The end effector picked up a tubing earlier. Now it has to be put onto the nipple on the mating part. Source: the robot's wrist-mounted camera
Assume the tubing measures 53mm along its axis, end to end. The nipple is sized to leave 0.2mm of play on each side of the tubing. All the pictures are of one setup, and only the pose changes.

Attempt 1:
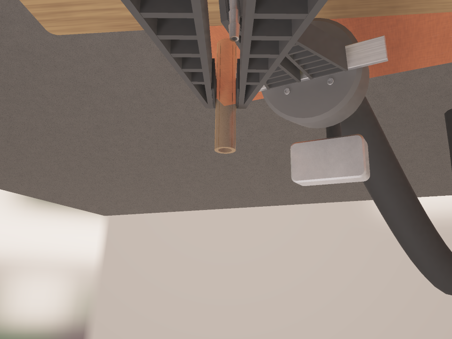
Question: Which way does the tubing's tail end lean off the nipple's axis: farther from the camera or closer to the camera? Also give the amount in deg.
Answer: 0 degrees

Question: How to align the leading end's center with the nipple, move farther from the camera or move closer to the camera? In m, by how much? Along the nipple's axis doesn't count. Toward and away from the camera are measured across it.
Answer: Closer, 0.0039 m

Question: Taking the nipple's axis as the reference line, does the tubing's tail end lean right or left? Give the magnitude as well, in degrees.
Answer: 0 degrees
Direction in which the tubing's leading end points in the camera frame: [0.01, -0.96, 0.27]

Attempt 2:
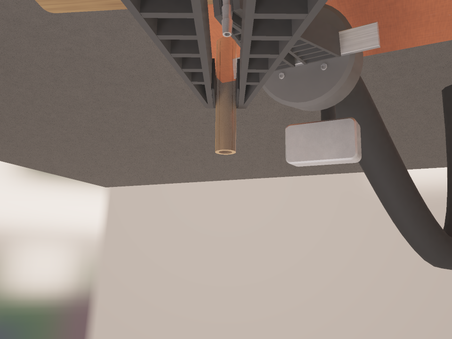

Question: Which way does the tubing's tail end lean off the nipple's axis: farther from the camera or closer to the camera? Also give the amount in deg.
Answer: 0 degrees

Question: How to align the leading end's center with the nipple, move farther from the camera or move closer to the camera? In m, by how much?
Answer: Farther, 0.0040 m

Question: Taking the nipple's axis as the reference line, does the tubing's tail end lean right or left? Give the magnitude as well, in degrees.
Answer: 0 degrees
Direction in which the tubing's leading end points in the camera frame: [0.01, -0.98, 0.19]

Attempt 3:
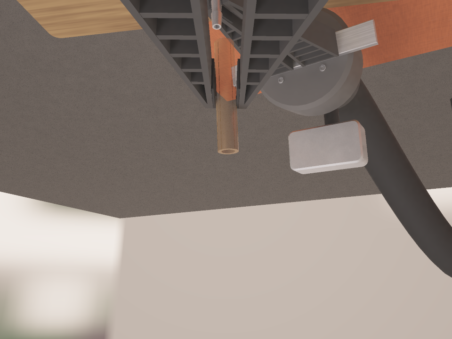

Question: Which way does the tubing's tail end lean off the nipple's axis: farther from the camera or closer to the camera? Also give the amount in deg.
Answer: Farther, 3 degrees

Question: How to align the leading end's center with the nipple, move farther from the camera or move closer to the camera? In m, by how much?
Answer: Farther, 0.0010 m

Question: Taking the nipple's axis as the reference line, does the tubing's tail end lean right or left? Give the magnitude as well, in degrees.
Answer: Right, 1 degree
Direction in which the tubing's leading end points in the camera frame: [-0.04, -0.97, 0.22]

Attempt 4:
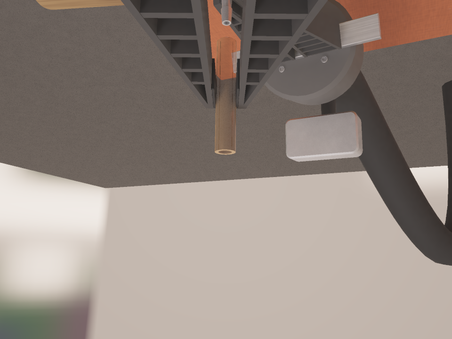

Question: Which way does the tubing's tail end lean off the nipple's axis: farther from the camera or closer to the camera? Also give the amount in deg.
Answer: 0 degrees

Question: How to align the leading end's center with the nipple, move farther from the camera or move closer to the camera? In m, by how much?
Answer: 0.0000 m

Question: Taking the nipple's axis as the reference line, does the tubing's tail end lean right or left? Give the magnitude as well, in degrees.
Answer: 0 degrees
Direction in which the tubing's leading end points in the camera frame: [0.01, -0.98, 0.20]

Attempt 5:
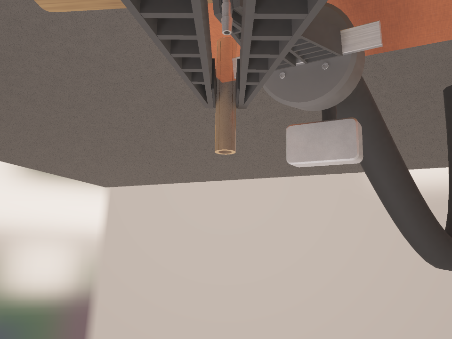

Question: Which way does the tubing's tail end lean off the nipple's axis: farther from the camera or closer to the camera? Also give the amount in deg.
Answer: 0 degrees

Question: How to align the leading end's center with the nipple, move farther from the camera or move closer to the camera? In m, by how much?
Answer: 0.0000 m

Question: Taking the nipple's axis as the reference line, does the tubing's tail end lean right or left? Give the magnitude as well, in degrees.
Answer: 0 degrees
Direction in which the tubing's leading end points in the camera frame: [0.01, -0.98, 0.20]

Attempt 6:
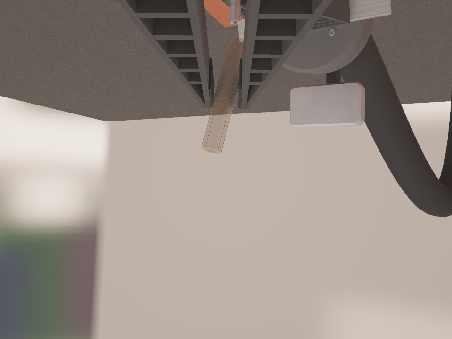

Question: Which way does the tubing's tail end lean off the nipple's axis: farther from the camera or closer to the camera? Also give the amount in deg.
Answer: Closer, 9 degrees

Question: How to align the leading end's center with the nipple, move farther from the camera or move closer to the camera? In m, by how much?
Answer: Farther, 0.0028 m

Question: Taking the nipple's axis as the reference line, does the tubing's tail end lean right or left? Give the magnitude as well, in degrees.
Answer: Left, 13 degrees
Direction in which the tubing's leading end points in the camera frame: [0.24, -0.96, 0.16]

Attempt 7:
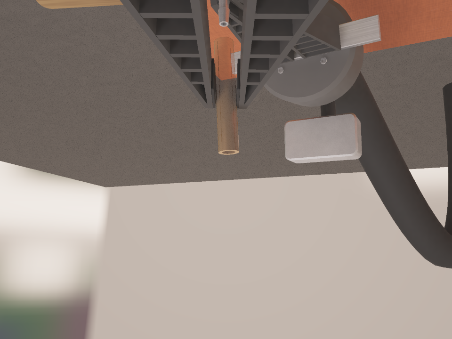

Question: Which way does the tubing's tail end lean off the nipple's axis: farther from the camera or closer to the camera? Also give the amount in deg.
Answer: Farther, 1 degree

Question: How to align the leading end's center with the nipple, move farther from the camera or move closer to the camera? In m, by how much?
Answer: Closer, 0.0014 m

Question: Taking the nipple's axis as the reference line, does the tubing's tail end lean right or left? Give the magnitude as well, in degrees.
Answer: Right, 3 degrees
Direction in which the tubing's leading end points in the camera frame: [-0.04, -0.98, 0.18]

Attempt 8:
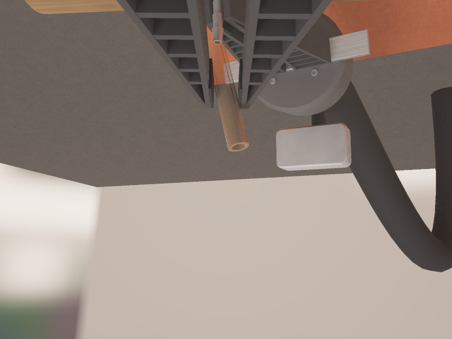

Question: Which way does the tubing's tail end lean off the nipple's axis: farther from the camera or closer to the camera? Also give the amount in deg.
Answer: Closer, 9 degrees

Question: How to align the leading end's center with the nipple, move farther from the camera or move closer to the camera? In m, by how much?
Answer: Farther, 0.0009 m

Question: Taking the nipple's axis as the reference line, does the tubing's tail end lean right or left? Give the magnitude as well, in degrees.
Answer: Right, 12 degrees
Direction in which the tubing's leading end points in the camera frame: [-0.20, -0.92, 0.34]
